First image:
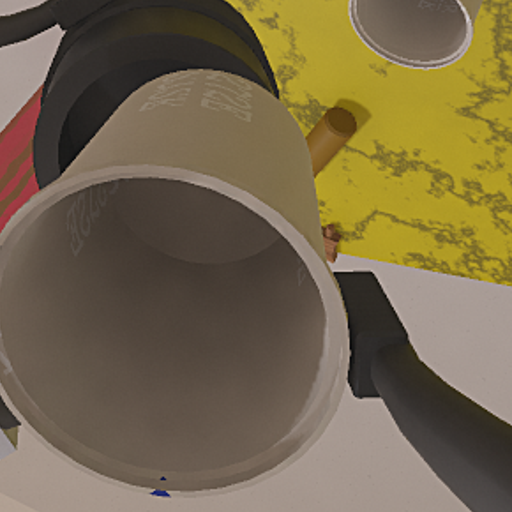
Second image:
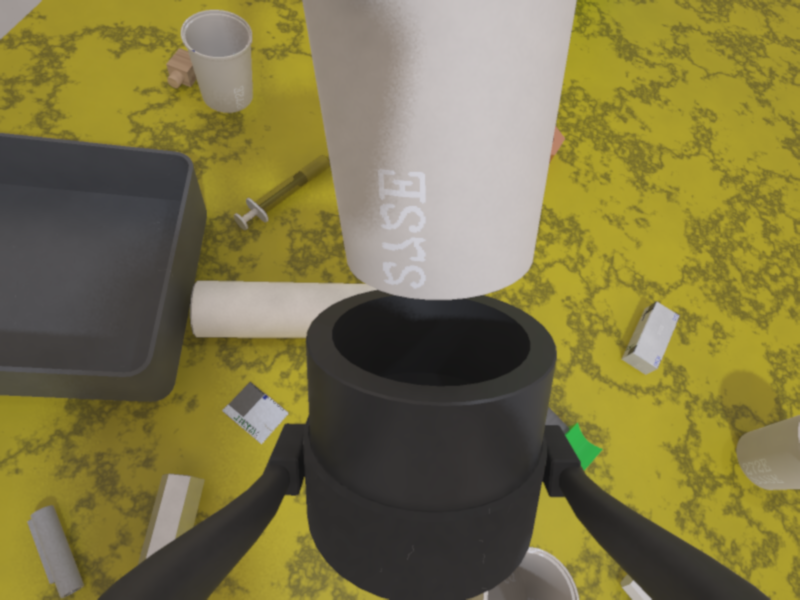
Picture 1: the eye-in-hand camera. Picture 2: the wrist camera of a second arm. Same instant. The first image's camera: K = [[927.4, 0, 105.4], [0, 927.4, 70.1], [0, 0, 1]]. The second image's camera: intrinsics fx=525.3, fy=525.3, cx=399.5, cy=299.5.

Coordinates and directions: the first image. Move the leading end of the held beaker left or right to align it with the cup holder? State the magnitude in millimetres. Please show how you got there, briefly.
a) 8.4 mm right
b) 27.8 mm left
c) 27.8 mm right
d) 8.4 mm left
Leading end at (203, 170), cup holder at (159, 157)
Gap along the axis ≈ 15.1 mm
Pushed straight in, it lands at (200, 142)
Its miss has a component of 41.4 px right
Scale that way ≈ 4.91 px/mm
Offset = 41.4 / 4.91 = 8.4 mm
Final answer: d
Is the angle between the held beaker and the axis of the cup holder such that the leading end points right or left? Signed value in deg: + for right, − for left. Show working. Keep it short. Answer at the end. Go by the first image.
Leading end at (203, 170)
50 mm back along its center line: (163, 311)
If it were straight, that would be at (220, 312)
The difference has a component of 57.3 px left
At about 7.34 px/mm, that's 57.3 / 7.34 = 7.8 mm
Its back end leans asin(7.8 / 50) = 9° that way, so its leading end points right
Final answer: +9
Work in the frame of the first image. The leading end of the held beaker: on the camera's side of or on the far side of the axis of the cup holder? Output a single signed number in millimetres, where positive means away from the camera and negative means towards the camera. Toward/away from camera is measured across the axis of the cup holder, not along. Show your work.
The first image: leading end at (203, 170), cup holder at (159, 157)
The second image: leading end at (438, 251), cup holder at (430, 332)
Let g be the gap along the axis, d the offset away from the first image's camera, and s the offset to the right in the first image
s ≈ 8.4 mm
In the first image it looks 2.5 mm out along the axis: 0.37 g + 0.93 d - 0.06 s = 2.5
In the second image it looks 17.5 mm out along the axis: 0.89 g - 0.18 d + 0.42 s = 17.5
Solving: g = 15.1 mm, d = -2.8 mm
Final answer: -2.8
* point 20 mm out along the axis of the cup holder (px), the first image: (159, 197)
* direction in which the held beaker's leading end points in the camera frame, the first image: [0.21, -0.29, 0.94]
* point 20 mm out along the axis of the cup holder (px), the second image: (436, 242)
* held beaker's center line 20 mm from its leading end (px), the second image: (438, 160)
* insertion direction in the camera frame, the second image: [-0.03, 0.92, 0.40]
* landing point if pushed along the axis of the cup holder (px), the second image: (434, 314)
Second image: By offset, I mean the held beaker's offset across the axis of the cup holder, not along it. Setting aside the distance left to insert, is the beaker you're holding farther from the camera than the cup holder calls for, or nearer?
Farther
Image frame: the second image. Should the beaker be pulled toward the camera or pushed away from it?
pulled
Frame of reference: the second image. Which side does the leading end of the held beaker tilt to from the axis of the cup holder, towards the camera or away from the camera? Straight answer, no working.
away
